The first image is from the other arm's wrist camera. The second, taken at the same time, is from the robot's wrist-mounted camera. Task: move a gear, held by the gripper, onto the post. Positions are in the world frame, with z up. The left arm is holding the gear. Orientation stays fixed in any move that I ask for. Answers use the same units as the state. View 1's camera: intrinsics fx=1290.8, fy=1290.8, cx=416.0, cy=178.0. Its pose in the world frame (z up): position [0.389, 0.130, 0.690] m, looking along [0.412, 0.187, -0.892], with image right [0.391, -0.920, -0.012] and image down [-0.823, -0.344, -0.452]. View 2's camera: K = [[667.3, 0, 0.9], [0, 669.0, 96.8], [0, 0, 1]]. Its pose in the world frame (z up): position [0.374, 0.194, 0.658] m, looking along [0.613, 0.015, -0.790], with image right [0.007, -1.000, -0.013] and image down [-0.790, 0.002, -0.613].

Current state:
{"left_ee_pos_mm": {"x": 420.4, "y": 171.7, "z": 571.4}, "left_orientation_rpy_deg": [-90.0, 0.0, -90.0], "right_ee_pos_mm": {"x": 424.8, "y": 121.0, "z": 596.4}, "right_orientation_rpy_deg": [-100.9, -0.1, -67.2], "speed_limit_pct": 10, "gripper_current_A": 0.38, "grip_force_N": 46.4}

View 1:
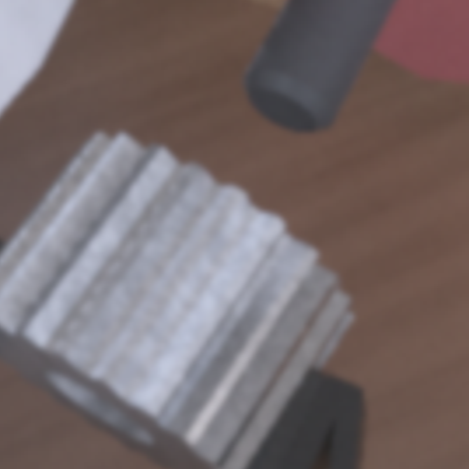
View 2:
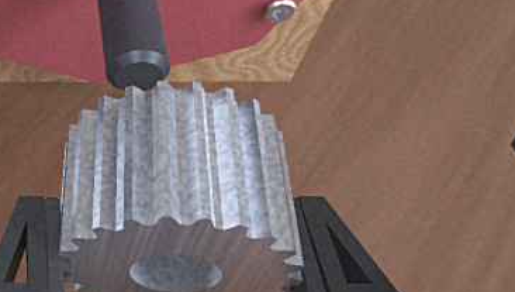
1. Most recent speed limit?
10%
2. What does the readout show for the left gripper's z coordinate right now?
571.4 mm
